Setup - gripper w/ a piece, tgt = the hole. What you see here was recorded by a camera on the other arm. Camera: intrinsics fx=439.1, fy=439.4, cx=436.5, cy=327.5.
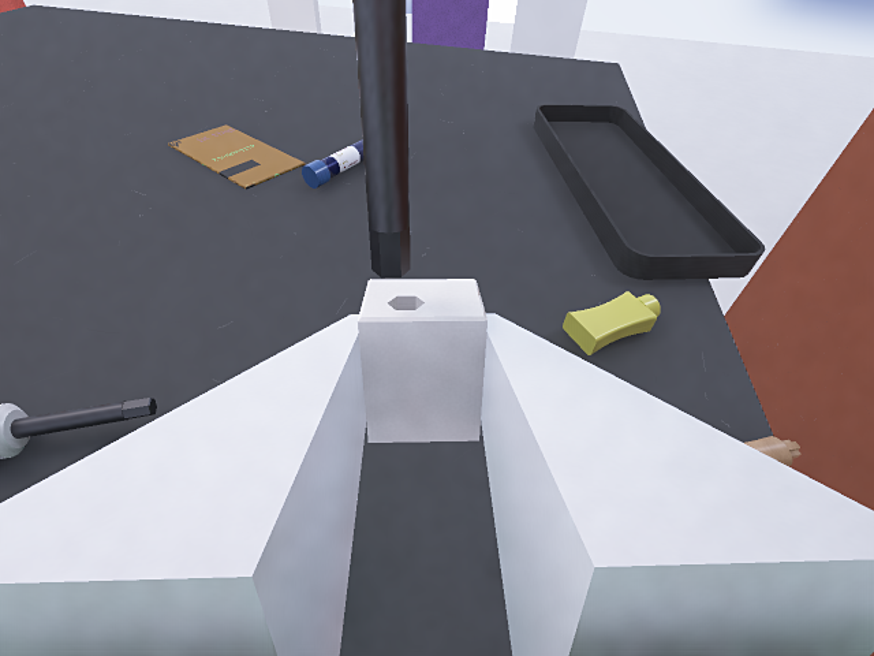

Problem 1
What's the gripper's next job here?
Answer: Tilt the piece's back end 6° away from the camera, pivoting on its tip. Roll it 3° clockwise, as seen from its back end. Move the piece 2.8 mm right. Then push it straight in.
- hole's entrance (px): (406, 302)
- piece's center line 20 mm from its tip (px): (386, 170)
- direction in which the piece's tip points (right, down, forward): [-0.02, 0.82, 0.57]
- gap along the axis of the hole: 7.2 mm
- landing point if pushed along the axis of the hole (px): (392, 303)
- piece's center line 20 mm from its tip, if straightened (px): (386, 168)
